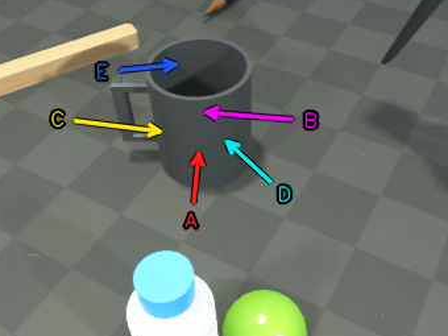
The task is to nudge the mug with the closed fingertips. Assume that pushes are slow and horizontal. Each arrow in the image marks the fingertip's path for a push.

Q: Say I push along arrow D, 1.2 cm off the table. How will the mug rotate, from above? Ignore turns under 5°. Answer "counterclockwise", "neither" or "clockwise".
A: counterclockwise
